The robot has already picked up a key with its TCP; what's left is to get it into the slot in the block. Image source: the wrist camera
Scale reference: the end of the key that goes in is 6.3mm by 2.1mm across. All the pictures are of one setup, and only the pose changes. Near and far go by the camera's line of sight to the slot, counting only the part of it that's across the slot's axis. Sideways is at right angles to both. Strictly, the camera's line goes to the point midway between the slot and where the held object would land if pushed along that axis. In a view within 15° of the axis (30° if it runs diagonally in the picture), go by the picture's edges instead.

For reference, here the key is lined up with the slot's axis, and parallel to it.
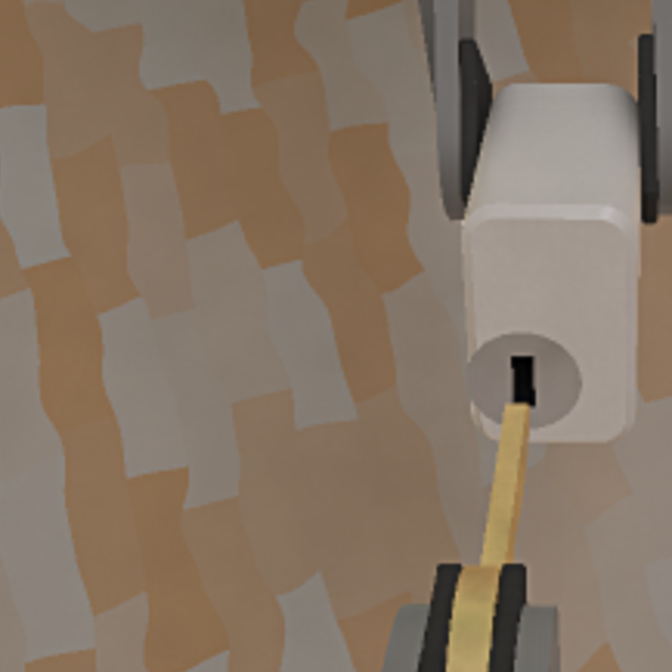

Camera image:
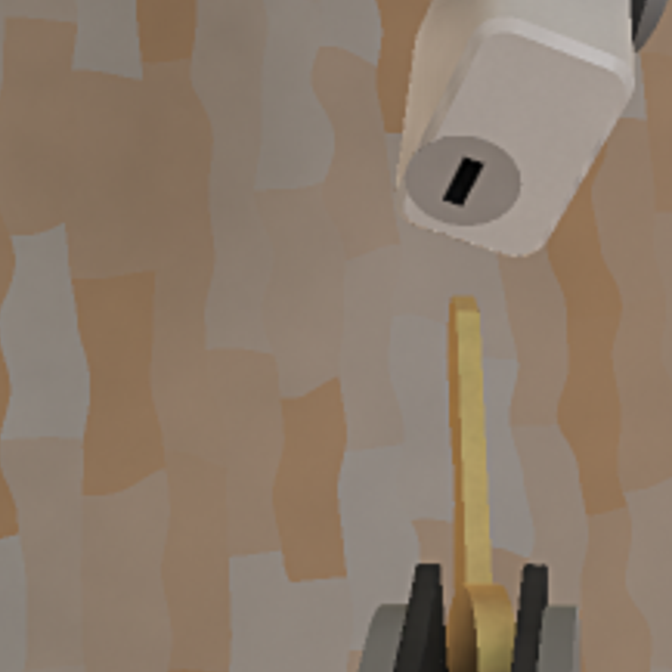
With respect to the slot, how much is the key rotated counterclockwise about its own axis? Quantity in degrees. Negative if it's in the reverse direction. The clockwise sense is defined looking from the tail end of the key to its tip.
12
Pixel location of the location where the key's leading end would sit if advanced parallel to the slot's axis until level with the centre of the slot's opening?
[472, 159]

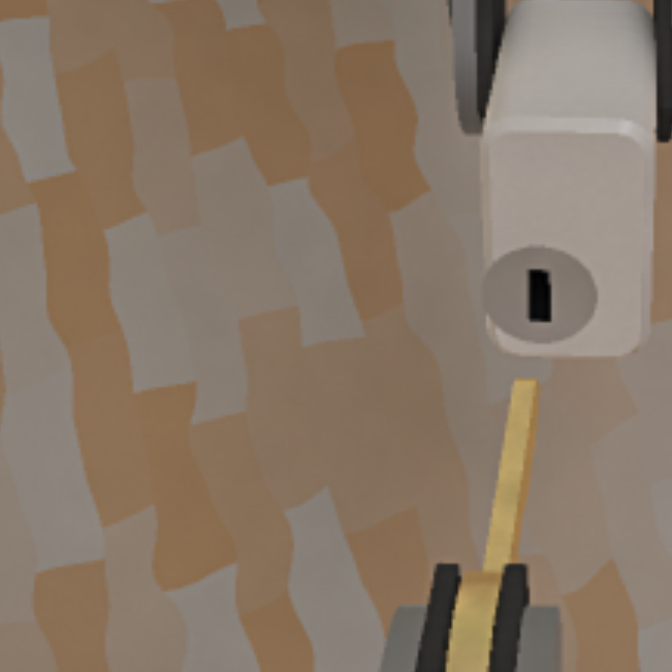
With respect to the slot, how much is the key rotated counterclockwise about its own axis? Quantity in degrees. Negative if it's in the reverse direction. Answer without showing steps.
1
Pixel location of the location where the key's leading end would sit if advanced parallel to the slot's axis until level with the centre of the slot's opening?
[536, 323]

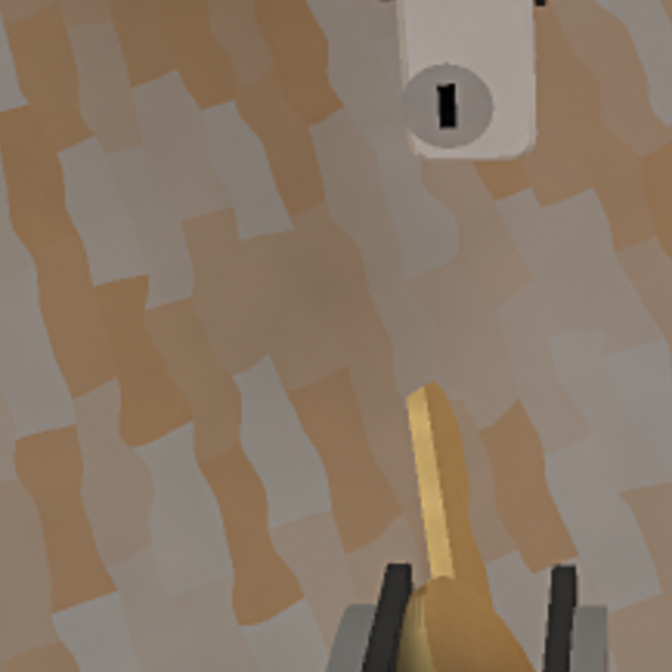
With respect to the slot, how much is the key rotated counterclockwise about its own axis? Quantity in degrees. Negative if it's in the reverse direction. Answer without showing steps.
32
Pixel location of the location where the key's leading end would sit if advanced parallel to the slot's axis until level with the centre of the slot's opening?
[449, 131]

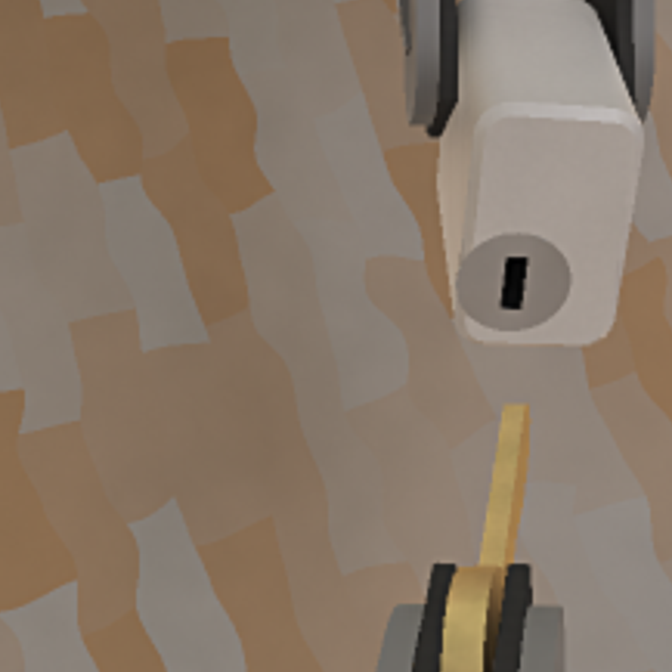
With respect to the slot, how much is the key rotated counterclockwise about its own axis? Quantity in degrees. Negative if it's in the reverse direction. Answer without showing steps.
11
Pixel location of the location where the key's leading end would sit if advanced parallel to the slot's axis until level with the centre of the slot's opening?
[507, 345]

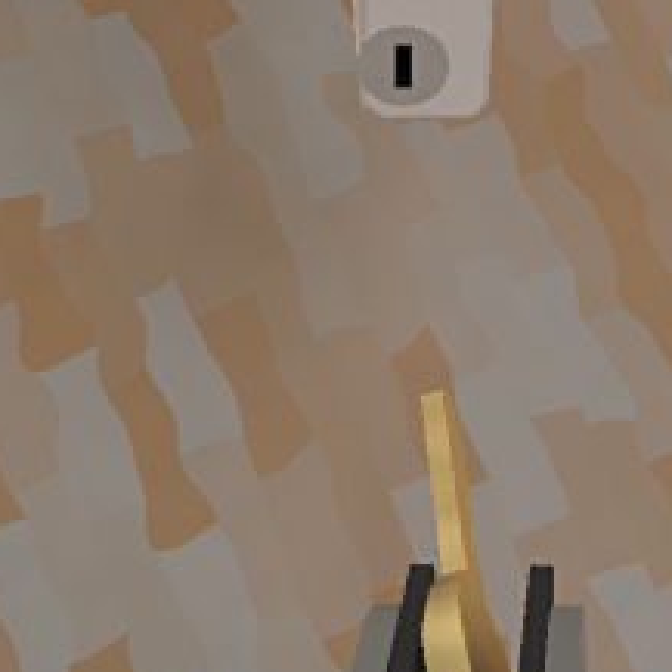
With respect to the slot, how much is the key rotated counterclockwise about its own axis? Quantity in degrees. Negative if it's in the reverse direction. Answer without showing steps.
19
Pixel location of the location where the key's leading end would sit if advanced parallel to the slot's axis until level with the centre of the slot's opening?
[403, 77]

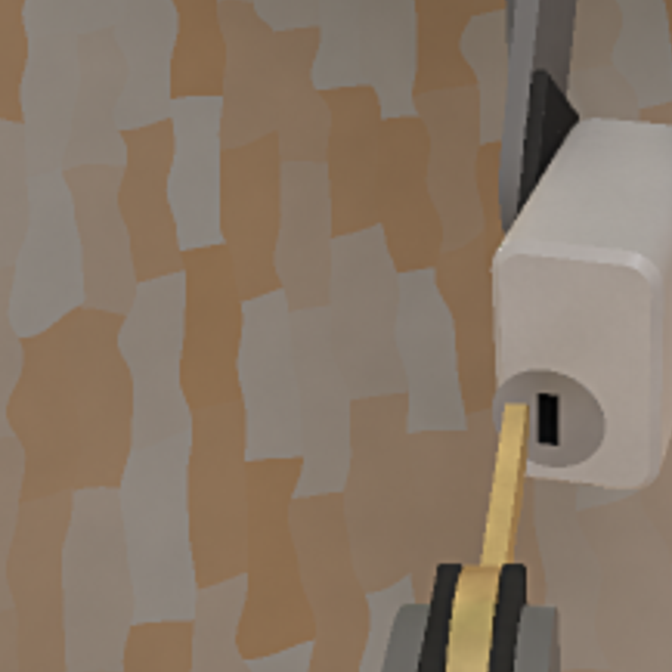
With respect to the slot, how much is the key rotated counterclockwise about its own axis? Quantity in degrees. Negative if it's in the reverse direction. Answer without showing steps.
0
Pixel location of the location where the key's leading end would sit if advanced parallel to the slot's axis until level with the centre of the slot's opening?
[527, 395]
